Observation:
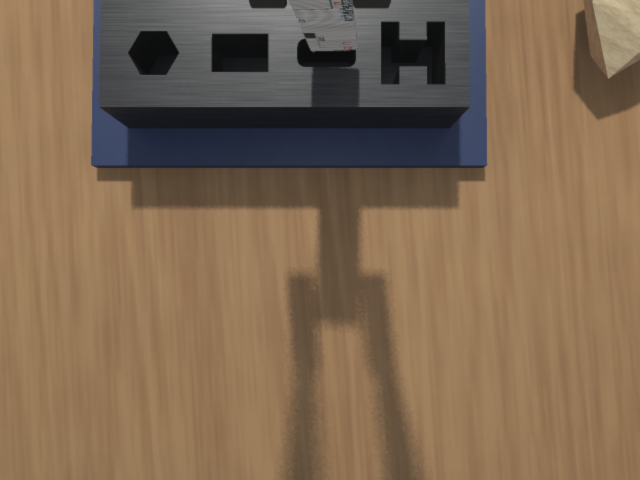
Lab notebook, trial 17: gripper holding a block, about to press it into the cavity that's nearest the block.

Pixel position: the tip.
(334, 42)
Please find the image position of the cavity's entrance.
(326, 52)
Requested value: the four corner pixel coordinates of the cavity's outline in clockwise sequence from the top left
(297, 38), (355, 38), (356, 67), (297, 67)
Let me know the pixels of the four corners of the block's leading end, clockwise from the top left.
(310, 34), (358, 32), (358, 50), (310, 51)
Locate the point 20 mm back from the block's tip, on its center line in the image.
(330, 27)
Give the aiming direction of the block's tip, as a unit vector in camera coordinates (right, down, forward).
[0.09, -0.06, 0.99]
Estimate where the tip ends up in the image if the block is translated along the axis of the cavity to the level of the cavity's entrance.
(333, 52)
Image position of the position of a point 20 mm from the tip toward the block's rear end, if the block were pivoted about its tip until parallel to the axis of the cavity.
(335, 21)
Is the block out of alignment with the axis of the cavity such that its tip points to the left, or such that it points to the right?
Right
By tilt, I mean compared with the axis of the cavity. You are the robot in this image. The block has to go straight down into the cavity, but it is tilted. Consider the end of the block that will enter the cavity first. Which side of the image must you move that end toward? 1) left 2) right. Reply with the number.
1
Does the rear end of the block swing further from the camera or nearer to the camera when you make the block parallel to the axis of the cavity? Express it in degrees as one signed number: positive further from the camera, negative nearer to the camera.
6
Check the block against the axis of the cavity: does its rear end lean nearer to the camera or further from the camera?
Nearer
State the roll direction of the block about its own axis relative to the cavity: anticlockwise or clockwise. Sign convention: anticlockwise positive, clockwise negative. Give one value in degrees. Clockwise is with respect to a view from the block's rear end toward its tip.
0
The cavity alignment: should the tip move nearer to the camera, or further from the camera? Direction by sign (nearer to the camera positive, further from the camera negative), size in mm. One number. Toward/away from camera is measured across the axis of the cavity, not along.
0.2
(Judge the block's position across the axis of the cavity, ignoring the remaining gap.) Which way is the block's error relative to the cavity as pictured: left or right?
Right
